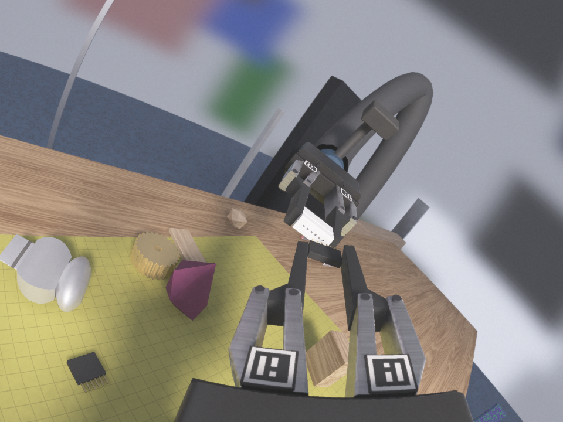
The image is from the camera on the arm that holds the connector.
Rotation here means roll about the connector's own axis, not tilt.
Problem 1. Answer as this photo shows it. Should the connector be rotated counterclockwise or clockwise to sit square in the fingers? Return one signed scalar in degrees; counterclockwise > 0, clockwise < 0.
+16.3
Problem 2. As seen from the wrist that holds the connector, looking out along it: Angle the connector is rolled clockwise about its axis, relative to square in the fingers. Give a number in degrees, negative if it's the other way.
+16.3
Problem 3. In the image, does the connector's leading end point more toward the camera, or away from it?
away
